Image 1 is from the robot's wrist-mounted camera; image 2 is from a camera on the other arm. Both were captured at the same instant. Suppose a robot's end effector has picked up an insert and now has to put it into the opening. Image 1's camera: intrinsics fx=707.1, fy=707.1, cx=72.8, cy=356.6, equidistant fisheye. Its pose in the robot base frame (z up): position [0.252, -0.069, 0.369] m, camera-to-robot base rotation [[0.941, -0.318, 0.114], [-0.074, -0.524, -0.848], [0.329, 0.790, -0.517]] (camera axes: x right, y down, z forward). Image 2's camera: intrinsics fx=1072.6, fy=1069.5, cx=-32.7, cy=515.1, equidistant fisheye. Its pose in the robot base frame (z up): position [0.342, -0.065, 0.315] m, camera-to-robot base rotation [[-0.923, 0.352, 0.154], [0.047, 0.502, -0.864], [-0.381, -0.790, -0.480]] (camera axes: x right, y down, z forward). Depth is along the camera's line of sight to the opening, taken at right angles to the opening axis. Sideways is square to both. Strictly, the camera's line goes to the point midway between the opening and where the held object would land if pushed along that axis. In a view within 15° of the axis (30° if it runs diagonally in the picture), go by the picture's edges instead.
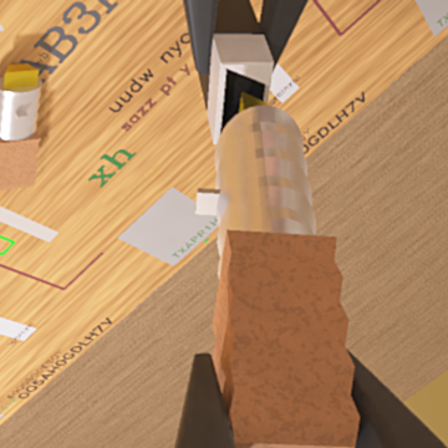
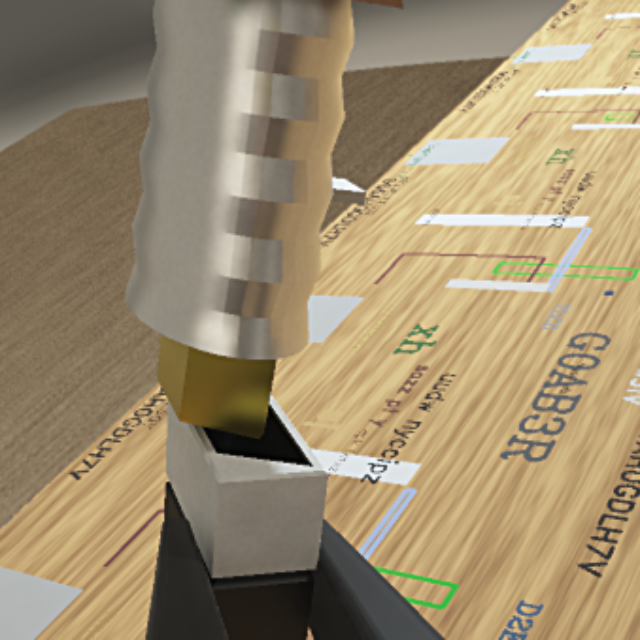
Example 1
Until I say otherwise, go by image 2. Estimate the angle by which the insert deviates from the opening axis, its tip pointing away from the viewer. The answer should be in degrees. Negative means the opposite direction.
-2.2
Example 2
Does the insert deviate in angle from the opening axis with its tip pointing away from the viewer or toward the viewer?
Toward
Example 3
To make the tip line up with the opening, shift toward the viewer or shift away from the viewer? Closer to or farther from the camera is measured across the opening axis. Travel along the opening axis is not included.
Toward
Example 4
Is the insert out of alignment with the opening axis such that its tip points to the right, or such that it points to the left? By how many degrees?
Left, 5.9 degrees
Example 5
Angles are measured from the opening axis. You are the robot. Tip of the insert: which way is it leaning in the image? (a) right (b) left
b
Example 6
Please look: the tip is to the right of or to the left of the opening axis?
Left
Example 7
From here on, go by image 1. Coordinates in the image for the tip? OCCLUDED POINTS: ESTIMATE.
[255, 125]
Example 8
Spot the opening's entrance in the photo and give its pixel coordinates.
[242, 105]
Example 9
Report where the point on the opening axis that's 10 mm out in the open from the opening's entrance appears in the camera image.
[250, 132]
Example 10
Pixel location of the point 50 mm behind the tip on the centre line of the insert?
[270, 285]
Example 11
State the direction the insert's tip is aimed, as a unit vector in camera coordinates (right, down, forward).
[0.10, -0.85, 0.51]
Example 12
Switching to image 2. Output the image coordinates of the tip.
[202, 401]
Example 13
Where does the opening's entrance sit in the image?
[242, 424]
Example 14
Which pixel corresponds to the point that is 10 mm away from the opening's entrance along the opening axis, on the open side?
[247, 345]
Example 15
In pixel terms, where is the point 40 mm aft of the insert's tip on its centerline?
[245, 71]
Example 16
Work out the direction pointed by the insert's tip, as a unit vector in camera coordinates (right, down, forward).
[-0.05, 0.87, 0.49]
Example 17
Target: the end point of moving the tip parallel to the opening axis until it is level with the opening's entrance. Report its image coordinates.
[202, 407]
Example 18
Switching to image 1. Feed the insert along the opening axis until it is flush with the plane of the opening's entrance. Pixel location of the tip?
[255, 123]
